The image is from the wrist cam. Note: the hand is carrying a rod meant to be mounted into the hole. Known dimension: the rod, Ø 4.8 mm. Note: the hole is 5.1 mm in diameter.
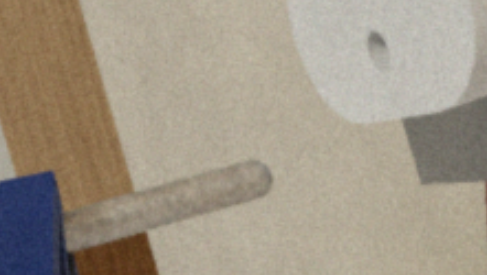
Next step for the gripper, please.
Tilt the rod's tail end 3° toward the bottom of the picture and 5° nearer to the camera, pivoting on its tip. Shift the rod 10 mm toward the top of the picture and 4 mm nearer to the camera. Then slide it straight in.
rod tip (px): (271, 174)
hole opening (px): (376, 52)
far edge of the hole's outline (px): (367, 56)
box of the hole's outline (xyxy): [365, 32, 388, 73]
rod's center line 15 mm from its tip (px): (152, 208)
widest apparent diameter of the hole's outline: 42 px
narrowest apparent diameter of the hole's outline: 21 px
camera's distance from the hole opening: 15.0 cm
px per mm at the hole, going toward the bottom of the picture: 8.4
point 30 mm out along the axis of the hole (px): (147, 128)
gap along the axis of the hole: 16 mm
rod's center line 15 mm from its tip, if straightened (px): (157, 214)
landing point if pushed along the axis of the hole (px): (387, 134)
